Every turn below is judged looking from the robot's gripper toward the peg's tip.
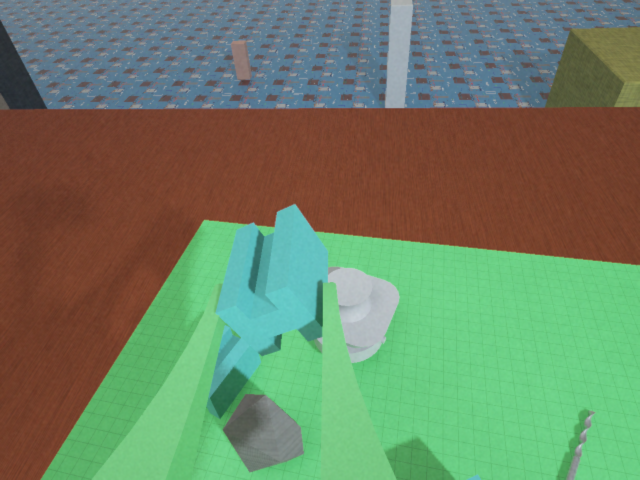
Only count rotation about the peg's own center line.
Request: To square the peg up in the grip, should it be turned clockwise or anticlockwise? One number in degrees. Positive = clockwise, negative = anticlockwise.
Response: +27
